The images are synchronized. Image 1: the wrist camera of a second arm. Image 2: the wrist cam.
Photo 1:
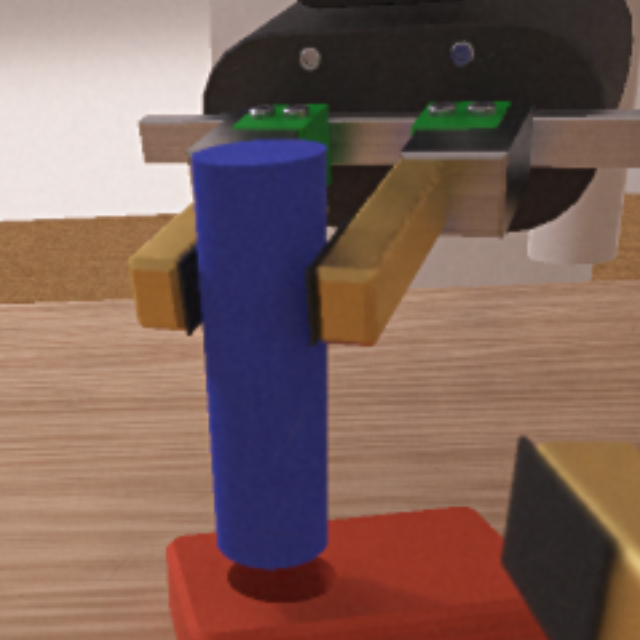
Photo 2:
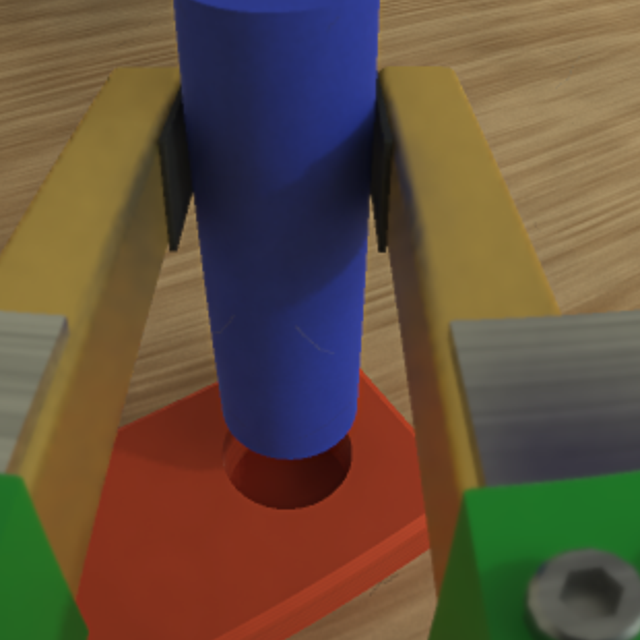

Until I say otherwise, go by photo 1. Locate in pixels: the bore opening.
x=281, y=575

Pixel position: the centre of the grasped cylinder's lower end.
x=272, y=538

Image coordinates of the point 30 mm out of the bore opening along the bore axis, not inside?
x=280, y=440

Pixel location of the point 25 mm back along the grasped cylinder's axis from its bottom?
x=268, y=424

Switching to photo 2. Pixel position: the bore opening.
x=287, y=451

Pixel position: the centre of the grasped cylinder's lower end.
x=289, y=403

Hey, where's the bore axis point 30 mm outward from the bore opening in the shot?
x=282, y=353

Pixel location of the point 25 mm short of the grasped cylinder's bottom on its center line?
x=285, y=300

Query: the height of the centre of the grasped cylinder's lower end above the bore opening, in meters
0.0102

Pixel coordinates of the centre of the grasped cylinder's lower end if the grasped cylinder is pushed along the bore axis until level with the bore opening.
x=290, y=433

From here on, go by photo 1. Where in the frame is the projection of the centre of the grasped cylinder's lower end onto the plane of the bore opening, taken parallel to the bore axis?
x=272, y=583

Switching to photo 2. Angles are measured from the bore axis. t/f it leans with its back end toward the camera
false

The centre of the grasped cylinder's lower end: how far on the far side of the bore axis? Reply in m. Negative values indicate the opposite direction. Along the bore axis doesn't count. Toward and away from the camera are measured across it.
0.0037

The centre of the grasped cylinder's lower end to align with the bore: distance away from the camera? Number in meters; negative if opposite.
-0.0037

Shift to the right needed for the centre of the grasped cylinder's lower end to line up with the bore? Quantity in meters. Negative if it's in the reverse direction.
-0.0007

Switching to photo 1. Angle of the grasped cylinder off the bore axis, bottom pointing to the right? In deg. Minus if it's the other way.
1

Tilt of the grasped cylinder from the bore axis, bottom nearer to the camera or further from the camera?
further

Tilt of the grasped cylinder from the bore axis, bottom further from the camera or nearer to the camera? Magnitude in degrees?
4° further
